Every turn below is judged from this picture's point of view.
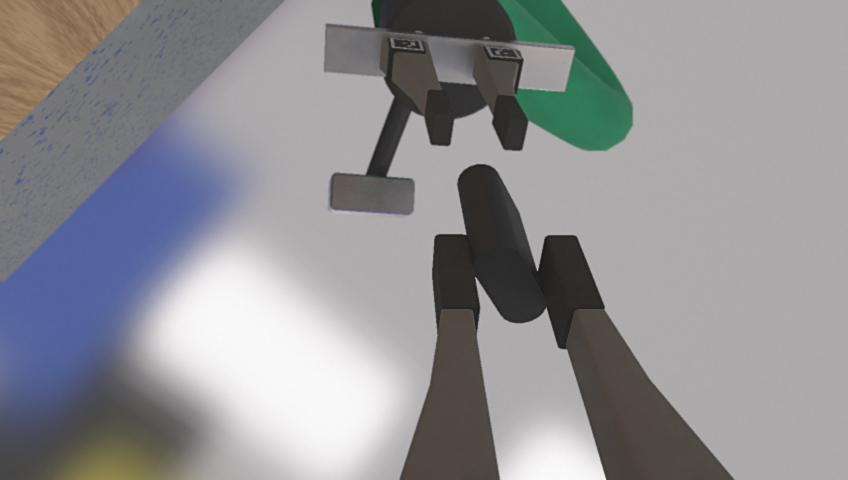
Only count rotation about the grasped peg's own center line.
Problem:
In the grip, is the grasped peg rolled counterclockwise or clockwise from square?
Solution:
Counterclockwise

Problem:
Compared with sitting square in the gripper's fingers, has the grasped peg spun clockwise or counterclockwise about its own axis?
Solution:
Counterclockwise
